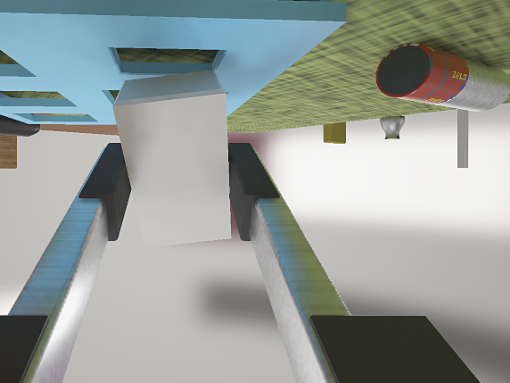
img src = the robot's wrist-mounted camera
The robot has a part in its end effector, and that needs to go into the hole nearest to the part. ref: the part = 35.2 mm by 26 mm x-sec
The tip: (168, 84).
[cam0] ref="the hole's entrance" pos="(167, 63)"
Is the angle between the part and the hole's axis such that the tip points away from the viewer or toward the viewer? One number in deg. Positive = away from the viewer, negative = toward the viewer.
-31
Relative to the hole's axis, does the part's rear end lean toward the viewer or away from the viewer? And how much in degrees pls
Away, 31 degrees
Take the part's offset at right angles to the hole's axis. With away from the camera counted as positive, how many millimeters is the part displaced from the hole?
-3.1 mm
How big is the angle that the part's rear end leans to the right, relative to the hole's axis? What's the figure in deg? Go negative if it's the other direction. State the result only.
7
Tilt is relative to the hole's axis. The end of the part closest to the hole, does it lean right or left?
It leans left.
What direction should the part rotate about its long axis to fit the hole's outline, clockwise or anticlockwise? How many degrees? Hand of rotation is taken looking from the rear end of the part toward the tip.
Clockwise, 3 degrees
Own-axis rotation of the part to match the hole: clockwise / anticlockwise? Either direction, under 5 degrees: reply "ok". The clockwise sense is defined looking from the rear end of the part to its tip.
ok
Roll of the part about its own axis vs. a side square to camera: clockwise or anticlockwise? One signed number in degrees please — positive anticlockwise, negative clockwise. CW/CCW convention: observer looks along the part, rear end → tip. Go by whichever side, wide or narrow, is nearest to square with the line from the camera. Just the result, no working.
2
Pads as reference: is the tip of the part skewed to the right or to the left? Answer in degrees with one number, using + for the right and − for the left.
-6
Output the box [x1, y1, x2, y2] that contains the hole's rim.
[109, 48, 225, 75]
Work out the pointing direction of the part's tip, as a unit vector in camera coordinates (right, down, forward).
[-0.11, -0.85, -0.51]
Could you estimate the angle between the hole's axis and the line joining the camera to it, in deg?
72 degrees
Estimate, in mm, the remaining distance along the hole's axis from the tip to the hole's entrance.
8.0 mm
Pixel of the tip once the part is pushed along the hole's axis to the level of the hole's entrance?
(168, 60)
